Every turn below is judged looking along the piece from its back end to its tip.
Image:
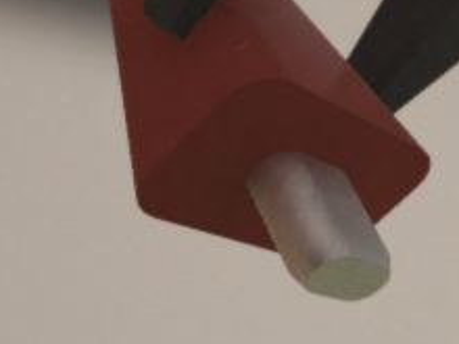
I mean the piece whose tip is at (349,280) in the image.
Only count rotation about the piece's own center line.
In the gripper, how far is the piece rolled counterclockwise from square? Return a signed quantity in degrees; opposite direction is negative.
-14

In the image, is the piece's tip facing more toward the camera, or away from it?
toward

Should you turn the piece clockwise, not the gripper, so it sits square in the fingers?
no
